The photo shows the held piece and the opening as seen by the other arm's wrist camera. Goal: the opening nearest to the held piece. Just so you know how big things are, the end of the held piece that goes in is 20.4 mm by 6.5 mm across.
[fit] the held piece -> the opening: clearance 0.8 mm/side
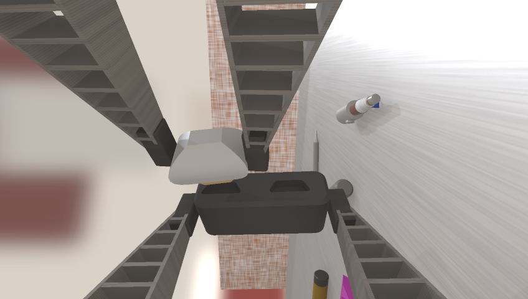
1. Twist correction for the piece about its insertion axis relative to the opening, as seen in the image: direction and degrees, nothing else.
clockwise 6°

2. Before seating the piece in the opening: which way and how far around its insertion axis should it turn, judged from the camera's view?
clockwise 6°

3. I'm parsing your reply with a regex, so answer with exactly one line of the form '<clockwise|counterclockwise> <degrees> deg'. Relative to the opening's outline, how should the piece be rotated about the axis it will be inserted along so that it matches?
clockwise 6 deg

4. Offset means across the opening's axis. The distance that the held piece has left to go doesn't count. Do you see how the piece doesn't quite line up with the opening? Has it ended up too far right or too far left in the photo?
It's ended up too far left.

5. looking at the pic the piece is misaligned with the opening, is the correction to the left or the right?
to the right

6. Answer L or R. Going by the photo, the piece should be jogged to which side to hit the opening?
R
